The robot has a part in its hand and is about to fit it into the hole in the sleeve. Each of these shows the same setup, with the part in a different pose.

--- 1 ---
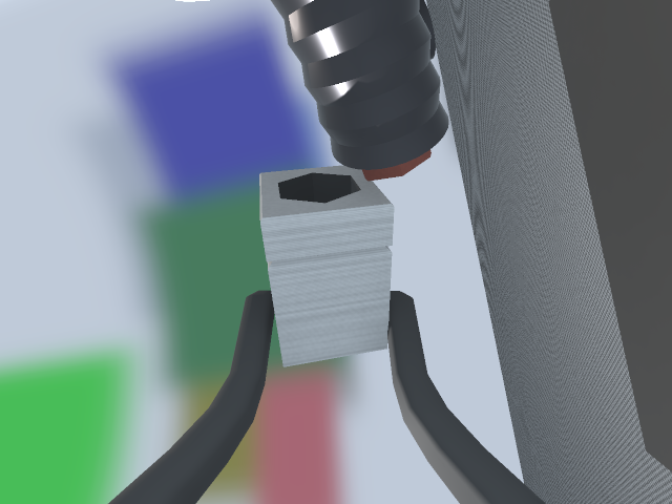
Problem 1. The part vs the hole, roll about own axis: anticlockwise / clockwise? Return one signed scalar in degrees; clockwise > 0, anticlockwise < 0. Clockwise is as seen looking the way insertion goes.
8.5

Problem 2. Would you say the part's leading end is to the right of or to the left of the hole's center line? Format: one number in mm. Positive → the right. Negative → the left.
15

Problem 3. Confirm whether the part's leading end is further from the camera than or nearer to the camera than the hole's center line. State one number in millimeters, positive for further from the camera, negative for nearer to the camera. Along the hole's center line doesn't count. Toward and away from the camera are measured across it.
4

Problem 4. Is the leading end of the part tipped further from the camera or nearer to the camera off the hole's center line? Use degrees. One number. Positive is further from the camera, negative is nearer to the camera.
4.1
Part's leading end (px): [395, 163]

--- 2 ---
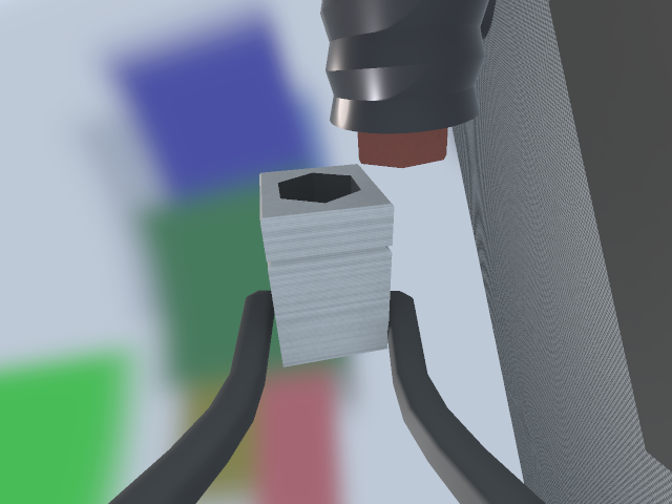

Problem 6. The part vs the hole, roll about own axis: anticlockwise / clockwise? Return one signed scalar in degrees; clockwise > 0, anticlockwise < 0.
18.7

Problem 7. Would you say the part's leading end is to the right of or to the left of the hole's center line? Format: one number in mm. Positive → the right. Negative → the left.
14

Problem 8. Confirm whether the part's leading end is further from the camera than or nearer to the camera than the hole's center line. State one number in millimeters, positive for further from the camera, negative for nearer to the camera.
-8

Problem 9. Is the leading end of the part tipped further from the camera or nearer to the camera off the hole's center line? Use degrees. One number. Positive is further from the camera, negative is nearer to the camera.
-2.2
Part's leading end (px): [401, 156]

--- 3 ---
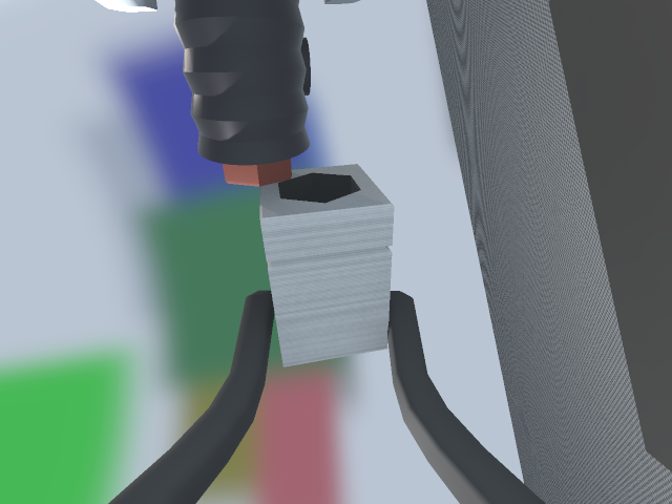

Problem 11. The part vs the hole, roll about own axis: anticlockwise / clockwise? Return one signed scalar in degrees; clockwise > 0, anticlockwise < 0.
0.0

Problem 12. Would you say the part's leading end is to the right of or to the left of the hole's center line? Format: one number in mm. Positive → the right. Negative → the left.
-11

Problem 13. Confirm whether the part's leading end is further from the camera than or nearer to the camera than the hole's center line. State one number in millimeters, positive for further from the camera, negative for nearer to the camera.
7

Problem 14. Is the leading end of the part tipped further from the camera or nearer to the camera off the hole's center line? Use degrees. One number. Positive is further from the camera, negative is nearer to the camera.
-2.4
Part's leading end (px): [259, 176]

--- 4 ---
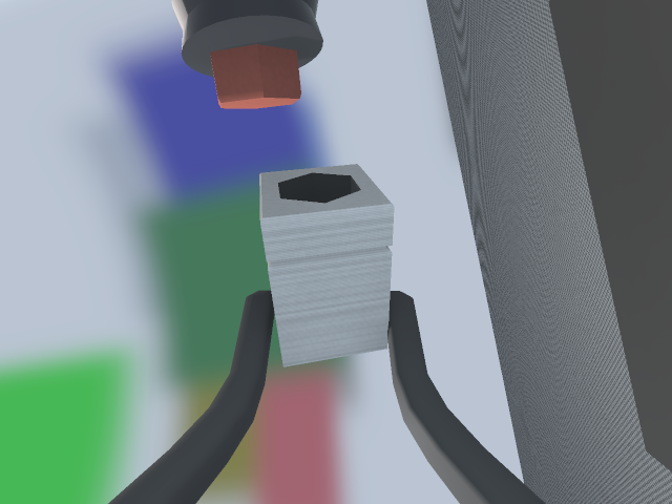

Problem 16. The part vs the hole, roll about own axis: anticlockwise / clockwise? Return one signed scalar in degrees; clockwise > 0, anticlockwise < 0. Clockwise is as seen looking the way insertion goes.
-6.8

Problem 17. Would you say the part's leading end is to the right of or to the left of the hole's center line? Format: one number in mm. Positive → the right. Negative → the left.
-9

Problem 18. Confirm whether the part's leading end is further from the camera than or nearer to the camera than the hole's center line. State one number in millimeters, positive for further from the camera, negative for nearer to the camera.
-1

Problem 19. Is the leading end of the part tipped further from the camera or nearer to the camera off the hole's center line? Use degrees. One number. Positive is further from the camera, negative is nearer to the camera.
-13.7
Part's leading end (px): [259, 103]

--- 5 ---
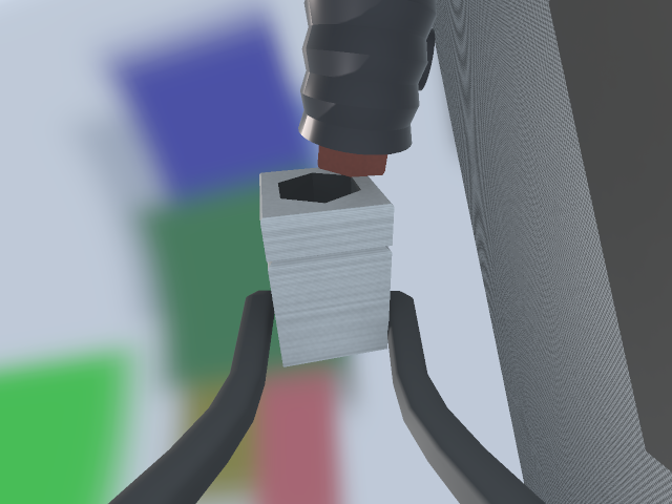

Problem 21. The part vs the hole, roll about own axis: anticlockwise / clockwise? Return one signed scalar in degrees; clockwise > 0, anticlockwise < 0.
12.5

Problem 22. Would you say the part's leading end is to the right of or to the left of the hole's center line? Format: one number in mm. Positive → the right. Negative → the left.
6

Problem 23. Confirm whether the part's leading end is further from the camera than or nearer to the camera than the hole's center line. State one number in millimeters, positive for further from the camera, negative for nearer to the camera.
4

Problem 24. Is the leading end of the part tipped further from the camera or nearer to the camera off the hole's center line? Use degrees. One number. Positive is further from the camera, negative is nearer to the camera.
-1.6
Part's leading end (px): [350, 166]

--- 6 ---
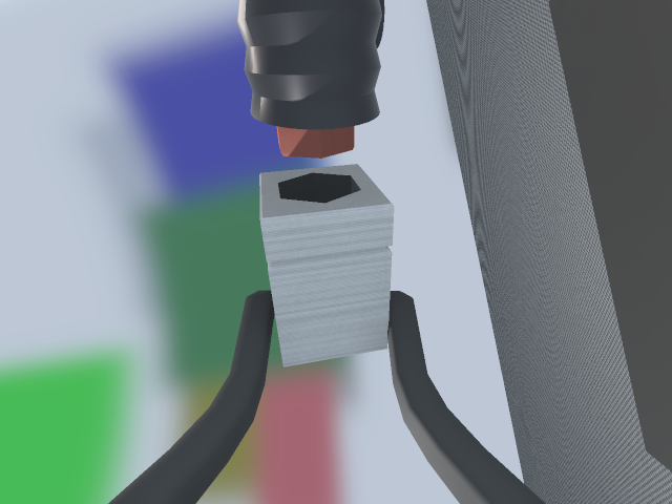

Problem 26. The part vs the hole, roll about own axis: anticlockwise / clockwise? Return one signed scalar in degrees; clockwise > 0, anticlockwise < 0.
0.0

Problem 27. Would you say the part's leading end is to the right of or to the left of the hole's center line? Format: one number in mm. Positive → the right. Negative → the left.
0

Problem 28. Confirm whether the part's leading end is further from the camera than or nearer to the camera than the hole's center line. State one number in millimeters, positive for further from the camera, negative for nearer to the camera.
0

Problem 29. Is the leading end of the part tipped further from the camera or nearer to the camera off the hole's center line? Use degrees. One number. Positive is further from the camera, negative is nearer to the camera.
0.0
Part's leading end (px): [315, 148]

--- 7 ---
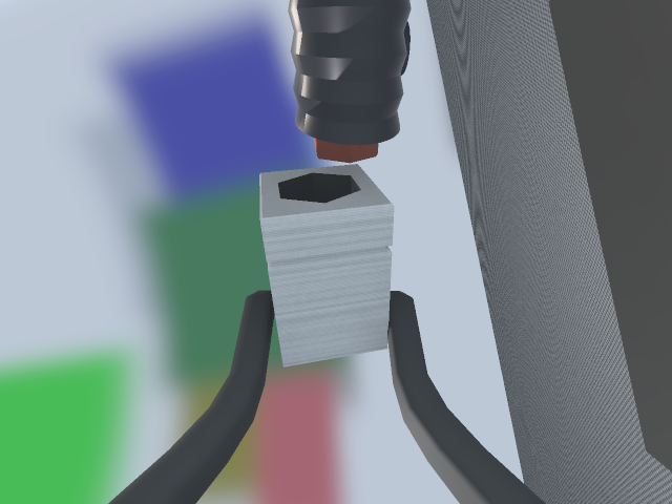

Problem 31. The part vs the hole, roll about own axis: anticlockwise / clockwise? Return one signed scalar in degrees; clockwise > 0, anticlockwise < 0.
4.7

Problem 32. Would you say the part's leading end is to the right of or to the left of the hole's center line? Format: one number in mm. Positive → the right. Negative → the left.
6

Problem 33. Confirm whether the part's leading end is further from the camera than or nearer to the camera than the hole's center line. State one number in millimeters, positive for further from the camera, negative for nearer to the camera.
12

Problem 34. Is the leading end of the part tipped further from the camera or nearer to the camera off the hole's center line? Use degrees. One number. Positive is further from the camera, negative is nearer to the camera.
2.2
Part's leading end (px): [345, 152]
